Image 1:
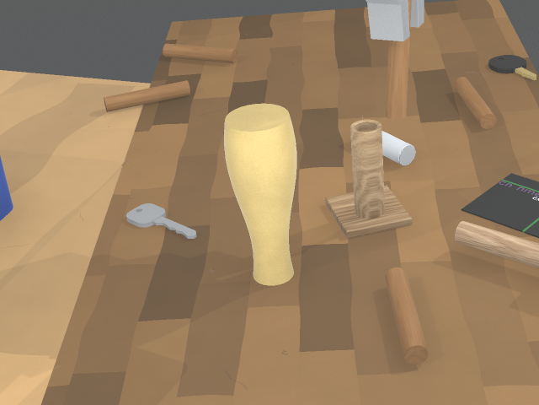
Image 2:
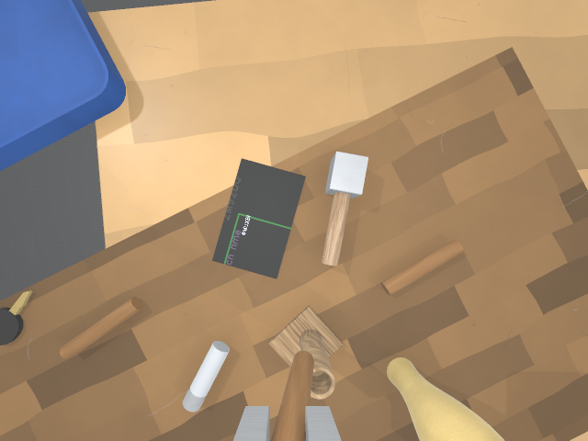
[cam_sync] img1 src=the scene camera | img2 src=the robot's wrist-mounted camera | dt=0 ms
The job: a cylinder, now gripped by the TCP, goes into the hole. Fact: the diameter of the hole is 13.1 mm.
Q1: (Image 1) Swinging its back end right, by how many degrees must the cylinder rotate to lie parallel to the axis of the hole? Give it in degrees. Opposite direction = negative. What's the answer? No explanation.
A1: -4

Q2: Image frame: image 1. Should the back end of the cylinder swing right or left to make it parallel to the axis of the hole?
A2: Left

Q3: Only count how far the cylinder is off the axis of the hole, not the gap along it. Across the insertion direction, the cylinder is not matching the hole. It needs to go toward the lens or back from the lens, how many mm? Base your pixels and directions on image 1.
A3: Toward the lens, 2.7 mm.

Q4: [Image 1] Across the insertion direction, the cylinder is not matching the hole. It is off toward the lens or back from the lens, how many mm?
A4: Back from the lens, 2.7 mm.

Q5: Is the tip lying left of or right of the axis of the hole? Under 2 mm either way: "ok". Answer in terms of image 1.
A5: Right

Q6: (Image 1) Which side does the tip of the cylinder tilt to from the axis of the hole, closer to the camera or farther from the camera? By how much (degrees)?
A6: 8° closer

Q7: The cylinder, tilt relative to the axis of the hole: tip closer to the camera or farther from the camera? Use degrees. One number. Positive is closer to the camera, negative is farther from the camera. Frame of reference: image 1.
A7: 8
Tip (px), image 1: (395, 116)
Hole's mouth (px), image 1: (366, 125)
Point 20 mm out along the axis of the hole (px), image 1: (364, 93)
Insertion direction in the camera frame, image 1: [0.09, 0.86, 0.50]
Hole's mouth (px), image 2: (319, 383)
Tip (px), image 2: (303, 361)
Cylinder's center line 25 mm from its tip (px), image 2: (298, 388)
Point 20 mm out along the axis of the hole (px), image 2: (325, 408)
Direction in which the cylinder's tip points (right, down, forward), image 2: [0.16, 0.03, 0.99]
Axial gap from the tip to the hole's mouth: 3.7 mm
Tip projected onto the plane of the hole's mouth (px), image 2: (303, 357)
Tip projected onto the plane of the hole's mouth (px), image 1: (396, 122)

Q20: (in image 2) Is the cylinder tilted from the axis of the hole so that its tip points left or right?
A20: Right

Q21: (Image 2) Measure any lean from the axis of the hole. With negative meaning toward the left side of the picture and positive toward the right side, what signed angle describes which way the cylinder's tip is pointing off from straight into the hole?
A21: +9°
